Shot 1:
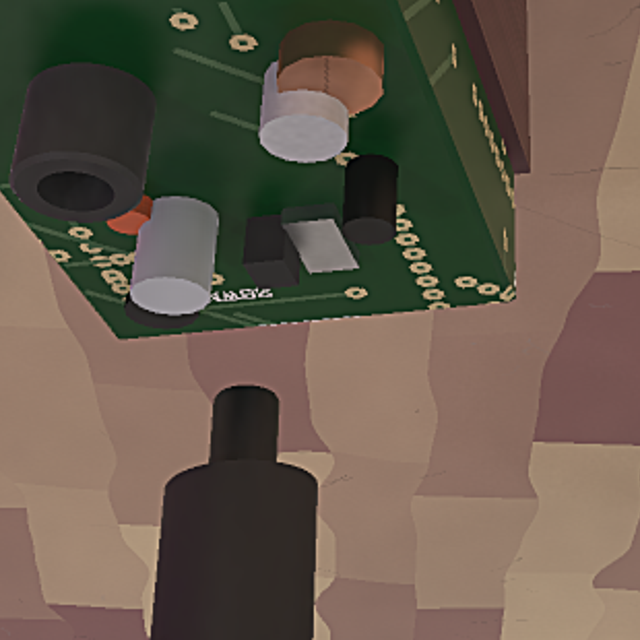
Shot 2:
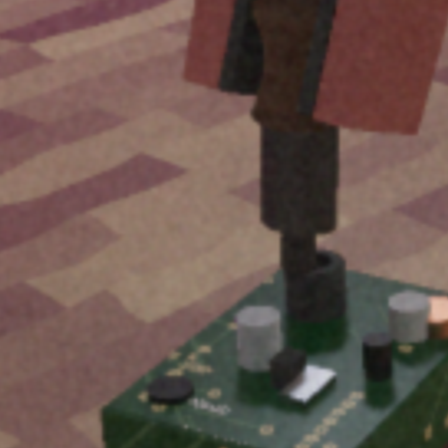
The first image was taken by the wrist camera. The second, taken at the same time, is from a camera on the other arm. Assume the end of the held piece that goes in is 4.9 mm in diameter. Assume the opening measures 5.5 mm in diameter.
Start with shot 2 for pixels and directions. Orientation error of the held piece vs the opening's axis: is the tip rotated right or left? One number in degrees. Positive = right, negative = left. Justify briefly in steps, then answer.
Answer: Tip at (298, 267)
30 mm back along its center line: (301, 63)
If it were straight, that would be at (288, 65)
The difference has a component of 12.5 px right
At about 7.48 px/mm, that's 12.5 / 7.48 = 1.7 mm
Its rear end leans asin(1.7 / 30) = 3° that way, so its tip points left
Final answer: -3

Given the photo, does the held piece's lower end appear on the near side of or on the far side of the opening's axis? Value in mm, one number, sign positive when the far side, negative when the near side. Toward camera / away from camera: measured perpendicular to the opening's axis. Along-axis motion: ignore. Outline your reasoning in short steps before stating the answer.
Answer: Shot 2: tip at (298, 267), opening at (314, 261)
Shot 1: tip at (246, 399), opening at (75, 191)
Let g be the gap along the axis, d the offset away from shot 2's camera, and s the offset to the right in shot 2
s ≈ -2.4 mm
In shot 2 it looks -0.7 mm out along the axis: 0.9 g + 0.44 d = -0.7
In shot 1 it looks 15.0 mm across the axis (right is positive): -0.85 d + 0.52 s = 15.0
Solving: g = 8.6 mm, d = -19.1 mm
Final answer: -19.1

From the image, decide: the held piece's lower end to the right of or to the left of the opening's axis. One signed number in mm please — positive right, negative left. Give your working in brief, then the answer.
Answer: Tip at (298, 267), opening at (314, 261)
Gap along the axis ≈ 8.6 mm
Pushed straight in, it lands at (300, 322)
Its miss has a component of 16.2 px left
Scale that way ≈ 6.86 px/mm
Offset = 16.2 / 6.86 = 2.4 mm
Final answer: -2.4

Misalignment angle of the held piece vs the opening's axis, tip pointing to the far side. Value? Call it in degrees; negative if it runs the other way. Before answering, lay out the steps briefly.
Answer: If it were straight, the held piece would be seen about 64° from end-on
It's seen about 64° from end-on
Its rear end leans 64 - 64 = 0°
Final answer: 0
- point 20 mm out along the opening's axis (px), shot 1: (27, 465)
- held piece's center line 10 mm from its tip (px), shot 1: (238, 530)
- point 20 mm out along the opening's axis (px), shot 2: (308, 138)
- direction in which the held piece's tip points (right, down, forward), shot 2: [-0.02, 0.94, 0.33]
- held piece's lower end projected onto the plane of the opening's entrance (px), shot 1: (256, 295)
